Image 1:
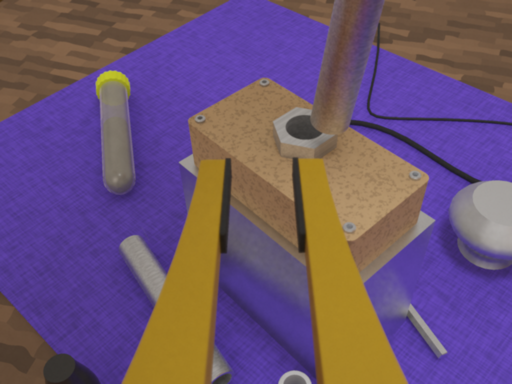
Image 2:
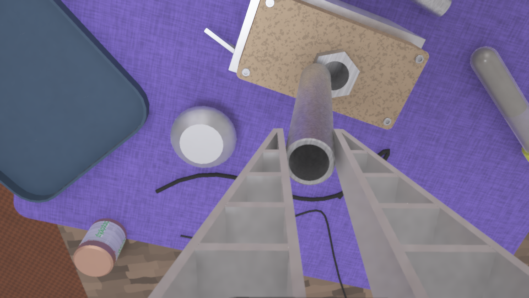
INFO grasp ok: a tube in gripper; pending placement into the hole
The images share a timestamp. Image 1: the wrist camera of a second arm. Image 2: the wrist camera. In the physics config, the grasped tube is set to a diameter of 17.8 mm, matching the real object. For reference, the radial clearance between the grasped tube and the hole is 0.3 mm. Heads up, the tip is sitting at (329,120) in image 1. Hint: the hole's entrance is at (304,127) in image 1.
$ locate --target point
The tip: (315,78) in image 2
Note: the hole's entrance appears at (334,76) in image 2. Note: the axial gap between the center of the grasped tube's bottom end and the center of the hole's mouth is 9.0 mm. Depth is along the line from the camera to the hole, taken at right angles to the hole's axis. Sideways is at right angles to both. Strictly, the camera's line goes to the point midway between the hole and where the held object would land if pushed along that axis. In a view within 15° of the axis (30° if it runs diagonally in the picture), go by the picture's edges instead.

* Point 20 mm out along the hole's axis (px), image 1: (306,92)
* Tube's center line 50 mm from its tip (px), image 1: (353,25)
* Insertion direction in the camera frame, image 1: [0.03, 0.69, 0.72]
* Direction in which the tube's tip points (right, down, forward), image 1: [-0.08, 0.63, 0.77]
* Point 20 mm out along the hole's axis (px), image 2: (339,85)
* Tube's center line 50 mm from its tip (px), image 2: (313,104)
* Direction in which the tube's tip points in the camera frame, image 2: [0.13, -0.40, 0.91]
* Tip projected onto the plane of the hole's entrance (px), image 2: (313,74)
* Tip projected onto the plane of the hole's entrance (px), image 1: (328,136)
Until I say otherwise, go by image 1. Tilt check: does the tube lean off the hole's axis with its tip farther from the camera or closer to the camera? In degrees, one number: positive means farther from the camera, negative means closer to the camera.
4
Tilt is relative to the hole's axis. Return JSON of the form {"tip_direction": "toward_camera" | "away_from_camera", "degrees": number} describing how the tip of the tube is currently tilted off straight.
{"tip_direction": "away_from_camera", "degrees": 4}
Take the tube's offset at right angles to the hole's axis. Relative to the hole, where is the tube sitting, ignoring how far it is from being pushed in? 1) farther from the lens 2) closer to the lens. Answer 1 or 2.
2
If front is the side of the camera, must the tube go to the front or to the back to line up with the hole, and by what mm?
To the back, 5.6 mm.
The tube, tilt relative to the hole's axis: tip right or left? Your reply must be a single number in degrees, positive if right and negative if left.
-7
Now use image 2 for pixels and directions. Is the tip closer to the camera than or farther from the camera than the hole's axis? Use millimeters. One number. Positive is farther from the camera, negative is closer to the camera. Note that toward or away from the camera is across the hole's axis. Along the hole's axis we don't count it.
-6.9
